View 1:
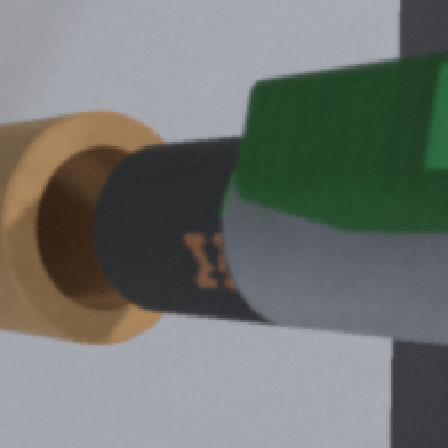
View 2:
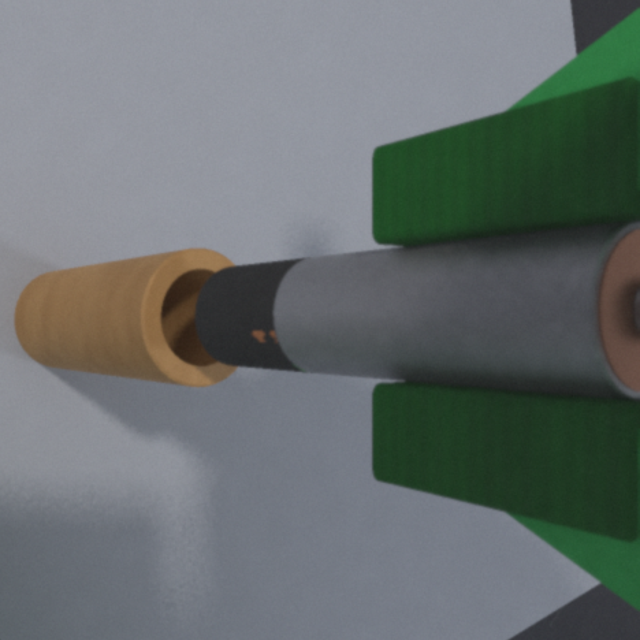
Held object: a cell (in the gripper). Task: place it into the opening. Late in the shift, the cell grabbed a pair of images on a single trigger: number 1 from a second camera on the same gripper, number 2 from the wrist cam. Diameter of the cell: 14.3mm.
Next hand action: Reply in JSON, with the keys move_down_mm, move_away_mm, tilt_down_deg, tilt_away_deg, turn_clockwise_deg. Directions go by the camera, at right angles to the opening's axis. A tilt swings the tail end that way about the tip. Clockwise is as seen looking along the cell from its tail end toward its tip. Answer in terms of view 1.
{"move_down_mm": 0.0, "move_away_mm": -0.1, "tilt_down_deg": 0, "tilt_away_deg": 0, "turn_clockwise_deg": 0}
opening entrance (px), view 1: (105, 228)
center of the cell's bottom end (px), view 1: (160, 228)
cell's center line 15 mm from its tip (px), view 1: (290, 229)
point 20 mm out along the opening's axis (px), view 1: (262, 229)
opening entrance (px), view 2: (202, 317)
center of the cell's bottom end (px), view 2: (234, 316)
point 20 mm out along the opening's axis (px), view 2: (297, 316)
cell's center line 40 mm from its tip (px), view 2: (518, 312)
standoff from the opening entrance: 7.7 mm
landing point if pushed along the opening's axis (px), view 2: (201, 316)
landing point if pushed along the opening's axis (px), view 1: (107, 227)
